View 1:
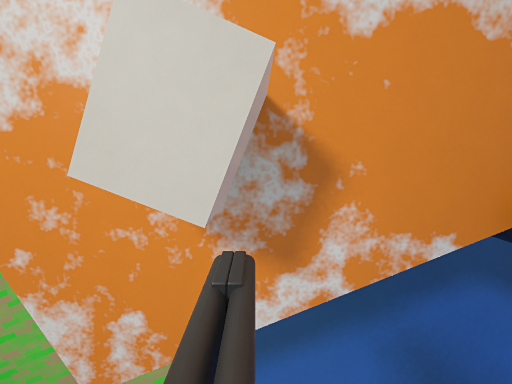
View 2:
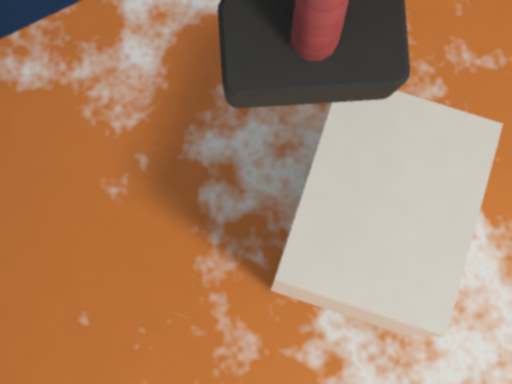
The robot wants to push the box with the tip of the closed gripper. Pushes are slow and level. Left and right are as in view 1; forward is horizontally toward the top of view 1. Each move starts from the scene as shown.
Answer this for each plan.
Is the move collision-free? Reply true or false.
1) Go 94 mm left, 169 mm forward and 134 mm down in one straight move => false
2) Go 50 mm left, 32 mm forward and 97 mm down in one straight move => false
